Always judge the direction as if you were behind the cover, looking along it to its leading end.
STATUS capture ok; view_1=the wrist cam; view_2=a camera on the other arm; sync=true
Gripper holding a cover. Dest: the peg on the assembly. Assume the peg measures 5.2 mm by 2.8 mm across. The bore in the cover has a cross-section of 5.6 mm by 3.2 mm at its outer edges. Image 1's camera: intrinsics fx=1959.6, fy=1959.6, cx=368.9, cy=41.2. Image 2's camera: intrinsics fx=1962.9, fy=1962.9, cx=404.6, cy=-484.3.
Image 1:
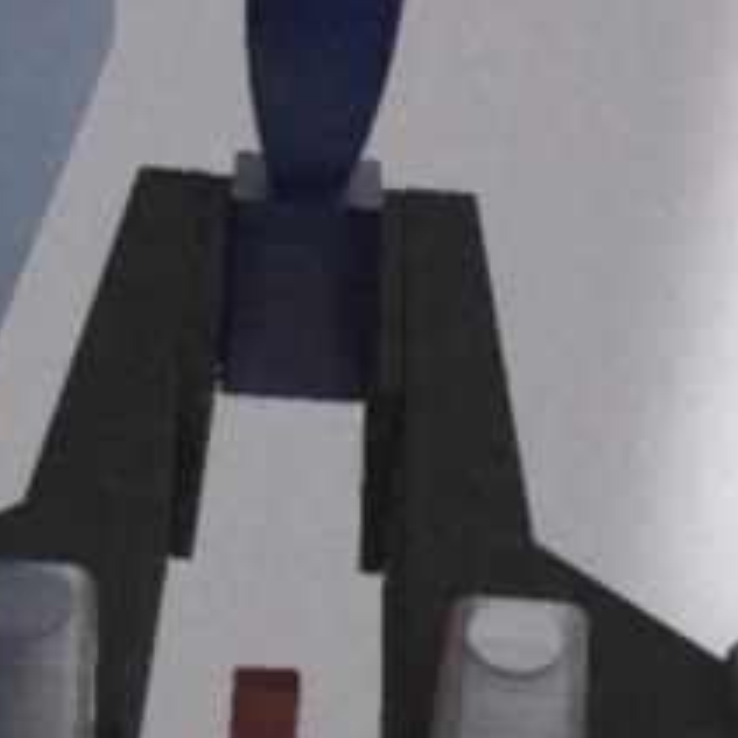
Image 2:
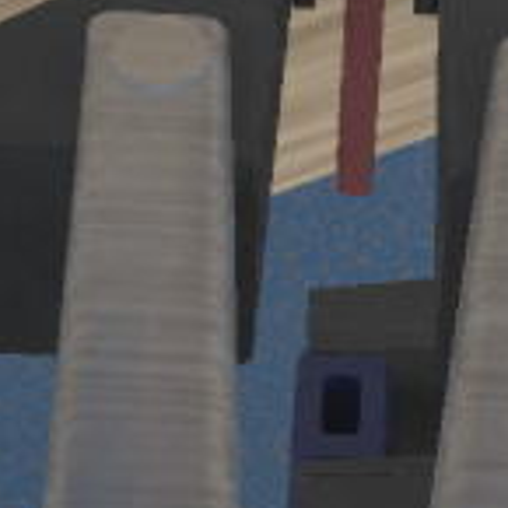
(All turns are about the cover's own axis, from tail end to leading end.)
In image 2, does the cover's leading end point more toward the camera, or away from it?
Toward
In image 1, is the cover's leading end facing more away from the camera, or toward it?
Away
